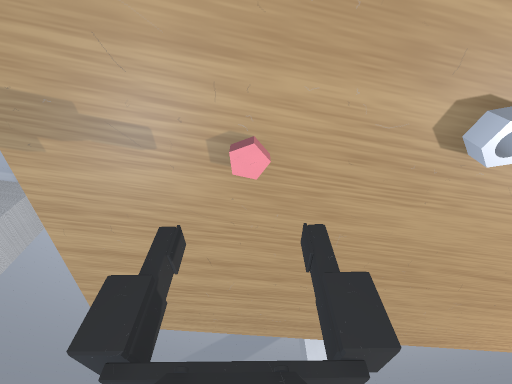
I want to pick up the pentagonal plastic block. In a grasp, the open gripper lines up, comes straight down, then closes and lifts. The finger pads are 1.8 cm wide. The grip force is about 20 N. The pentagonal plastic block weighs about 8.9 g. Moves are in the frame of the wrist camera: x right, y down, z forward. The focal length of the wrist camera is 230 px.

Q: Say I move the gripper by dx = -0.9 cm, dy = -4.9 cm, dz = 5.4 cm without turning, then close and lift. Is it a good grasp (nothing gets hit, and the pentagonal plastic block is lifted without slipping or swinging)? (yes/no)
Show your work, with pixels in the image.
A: Open fingertips: (193, 166) and (279, 165)
Their height above the table: 0.5 cm
Way in: clear.
The fingers overlap it by 0.8 cm from their tips.
Width at the pads: 3.2 cm
Once gripped, the pads press on it head-on.
Weight: about 8.9 g
Center of mass: (248, 158), 0.8 cm horizontally from the middle of where it's gripped
The pads can hold that.
Answer: yes

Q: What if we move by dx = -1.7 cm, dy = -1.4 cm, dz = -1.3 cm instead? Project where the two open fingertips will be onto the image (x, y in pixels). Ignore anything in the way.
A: (146, 214) and (275, 212)

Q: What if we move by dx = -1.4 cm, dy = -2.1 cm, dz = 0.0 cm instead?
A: (160, 201) and (279, 199)

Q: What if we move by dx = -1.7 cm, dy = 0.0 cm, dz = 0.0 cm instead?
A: (155, 234) and (274, 232)

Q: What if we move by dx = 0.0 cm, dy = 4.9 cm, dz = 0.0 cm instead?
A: (183, 312) and (301, 310)

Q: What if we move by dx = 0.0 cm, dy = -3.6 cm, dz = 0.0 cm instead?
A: (183, 177) and (301, 175)

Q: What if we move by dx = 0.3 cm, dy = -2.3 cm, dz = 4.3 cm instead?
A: (204, 197) and (295, 195)

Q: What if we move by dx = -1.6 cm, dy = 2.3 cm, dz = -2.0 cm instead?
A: (142, 284) and (279, 283)

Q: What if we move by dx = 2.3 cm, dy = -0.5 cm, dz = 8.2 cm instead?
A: (232, 213) and (308, 212)
